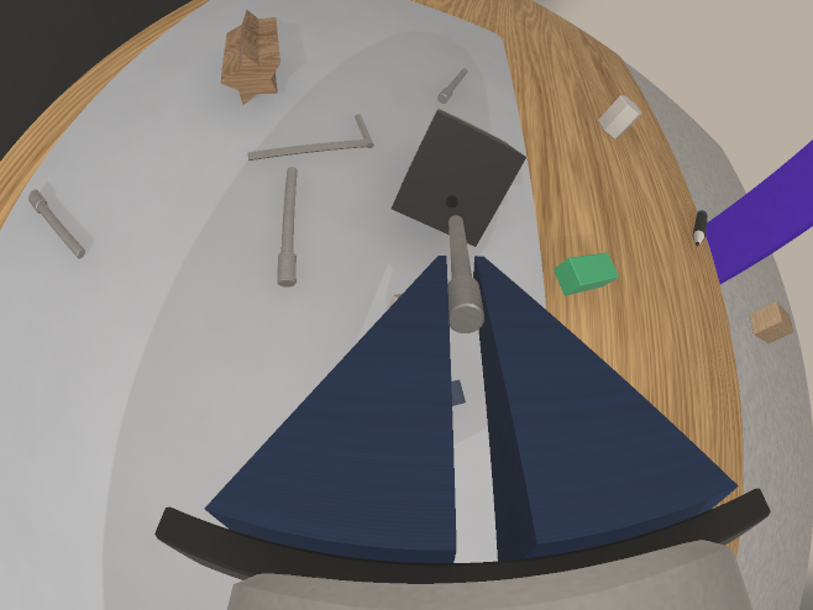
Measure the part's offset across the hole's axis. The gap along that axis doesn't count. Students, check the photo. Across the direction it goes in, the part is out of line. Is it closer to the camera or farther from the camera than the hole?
Farther
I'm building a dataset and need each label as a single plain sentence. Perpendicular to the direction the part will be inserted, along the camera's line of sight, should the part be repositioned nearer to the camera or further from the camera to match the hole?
It should be repositioned nearer to the camera.
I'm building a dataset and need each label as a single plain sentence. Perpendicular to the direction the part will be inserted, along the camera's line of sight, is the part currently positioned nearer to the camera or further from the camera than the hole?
It is positioned further from the camera.
